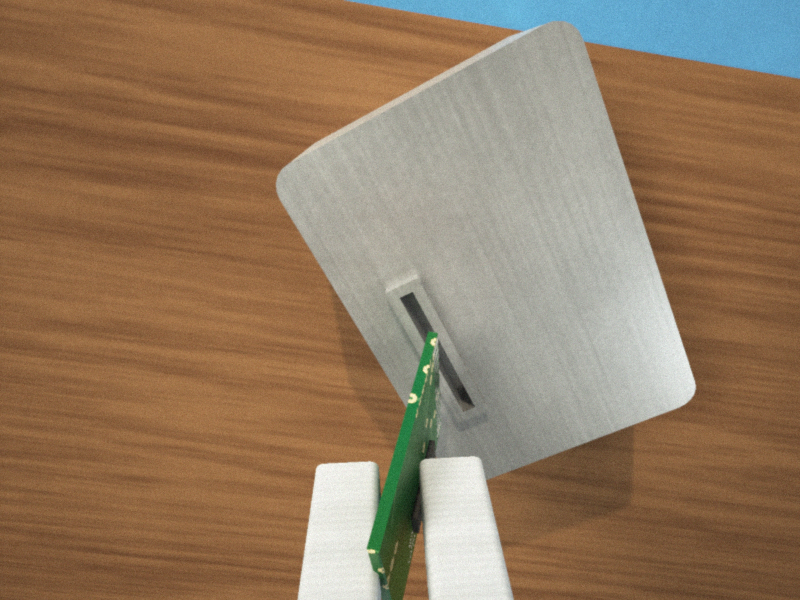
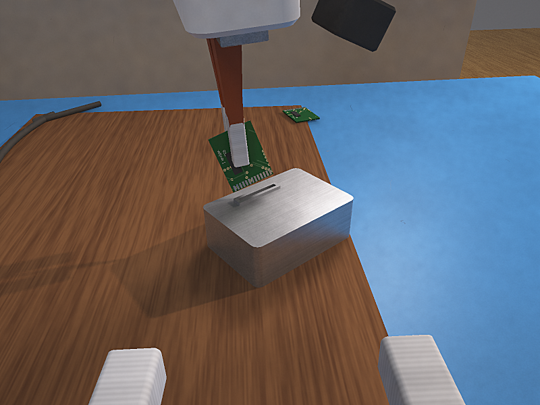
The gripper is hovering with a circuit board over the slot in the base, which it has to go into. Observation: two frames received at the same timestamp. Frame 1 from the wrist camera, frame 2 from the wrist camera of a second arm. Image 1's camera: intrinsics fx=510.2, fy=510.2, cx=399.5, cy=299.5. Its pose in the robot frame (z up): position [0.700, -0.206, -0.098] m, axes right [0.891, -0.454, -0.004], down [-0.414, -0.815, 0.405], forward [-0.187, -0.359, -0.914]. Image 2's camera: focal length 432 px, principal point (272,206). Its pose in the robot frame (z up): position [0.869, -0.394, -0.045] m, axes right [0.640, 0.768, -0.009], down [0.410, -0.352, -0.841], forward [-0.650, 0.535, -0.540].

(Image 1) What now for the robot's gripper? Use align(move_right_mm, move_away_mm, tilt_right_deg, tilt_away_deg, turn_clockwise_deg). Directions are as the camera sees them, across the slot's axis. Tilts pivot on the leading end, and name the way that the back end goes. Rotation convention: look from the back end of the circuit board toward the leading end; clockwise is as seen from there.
align(1.3, -2.1, 16, -18, -25)

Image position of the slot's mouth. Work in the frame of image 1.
(439,355)

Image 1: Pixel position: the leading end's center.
(435,382)

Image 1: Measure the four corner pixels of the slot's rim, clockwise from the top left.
(399,297), (412,291), (475,407), (463,412)

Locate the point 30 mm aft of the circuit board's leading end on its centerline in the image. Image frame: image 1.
(394,547)

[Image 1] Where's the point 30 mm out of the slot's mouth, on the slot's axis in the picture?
(453,463)

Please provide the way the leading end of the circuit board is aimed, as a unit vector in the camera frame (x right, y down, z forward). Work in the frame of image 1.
[0.24, -0.67, 0.70]

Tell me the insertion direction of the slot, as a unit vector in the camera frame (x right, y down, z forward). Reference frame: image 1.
[0.00, -0.40, 0.91]

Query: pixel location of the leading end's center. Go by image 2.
(253,183)

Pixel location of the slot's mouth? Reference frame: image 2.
(257,191)

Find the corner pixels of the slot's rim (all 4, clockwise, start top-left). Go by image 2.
(237,198), (273,183), (276,185), (240,200)

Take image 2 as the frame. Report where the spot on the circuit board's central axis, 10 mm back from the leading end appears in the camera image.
(246,168)

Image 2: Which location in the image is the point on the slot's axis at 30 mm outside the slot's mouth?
(256,148)

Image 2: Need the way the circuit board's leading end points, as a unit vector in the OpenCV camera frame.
[0.38, 0.85, 0.36]

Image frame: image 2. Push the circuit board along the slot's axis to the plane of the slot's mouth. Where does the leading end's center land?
(253,191)

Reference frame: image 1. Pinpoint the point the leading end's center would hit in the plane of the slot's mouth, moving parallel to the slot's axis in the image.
(433,365)
